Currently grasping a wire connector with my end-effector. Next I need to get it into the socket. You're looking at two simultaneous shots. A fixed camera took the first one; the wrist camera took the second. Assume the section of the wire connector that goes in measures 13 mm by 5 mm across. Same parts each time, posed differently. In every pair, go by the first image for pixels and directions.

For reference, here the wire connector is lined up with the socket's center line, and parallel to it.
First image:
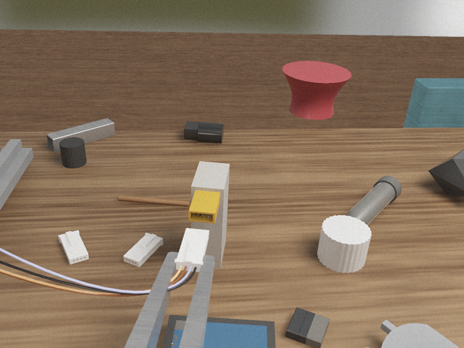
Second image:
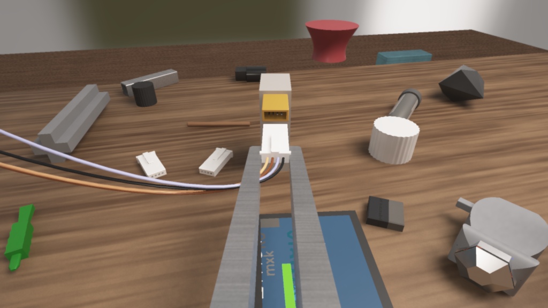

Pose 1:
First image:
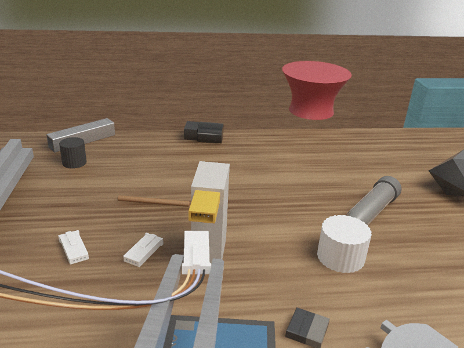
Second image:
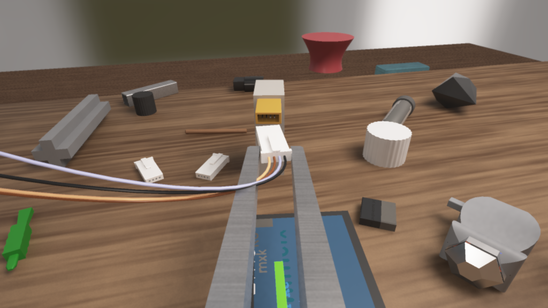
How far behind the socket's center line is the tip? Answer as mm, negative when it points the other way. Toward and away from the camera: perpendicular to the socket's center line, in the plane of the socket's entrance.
-2
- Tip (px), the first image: [196, 234]
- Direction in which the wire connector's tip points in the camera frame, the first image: [-0.07, -0.51, 0.86]
